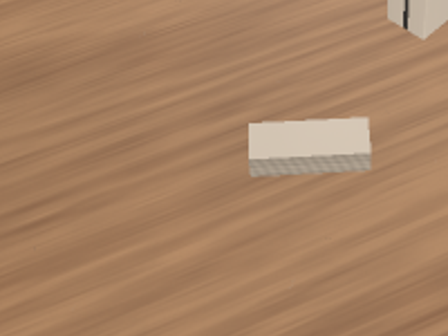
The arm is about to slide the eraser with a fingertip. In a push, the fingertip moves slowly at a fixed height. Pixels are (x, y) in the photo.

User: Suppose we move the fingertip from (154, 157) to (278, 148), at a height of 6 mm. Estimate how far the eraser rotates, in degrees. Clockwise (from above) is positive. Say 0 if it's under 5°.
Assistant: 0
